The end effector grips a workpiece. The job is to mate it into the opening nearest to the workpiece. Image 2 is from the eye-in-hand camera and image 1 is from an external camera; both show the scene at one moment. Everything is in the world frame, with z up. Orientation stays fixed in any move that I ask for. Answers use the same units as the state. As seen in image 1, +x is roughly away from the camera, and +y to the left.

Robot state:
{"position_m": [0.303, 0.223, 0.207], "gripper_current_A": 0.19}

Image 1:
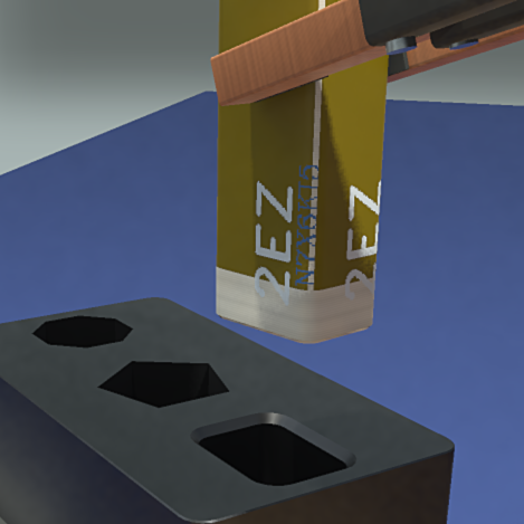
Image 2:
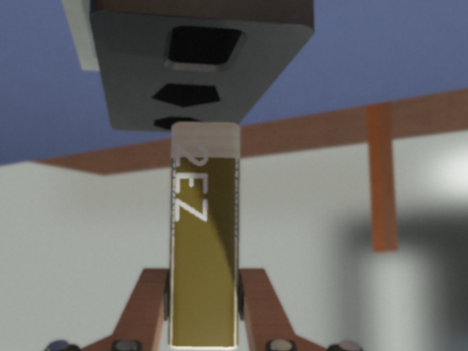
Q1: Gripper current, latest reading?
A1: 0.19 A
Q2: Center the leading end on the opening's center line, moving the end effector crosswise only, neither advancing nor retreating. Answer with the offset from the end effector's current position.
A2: [0.005, 0.004, 0.000]
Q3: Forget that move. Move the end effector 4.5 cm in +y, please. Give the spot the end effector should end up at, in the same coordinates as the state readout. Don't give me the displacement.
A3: [0.303, 0.268, 0.207]
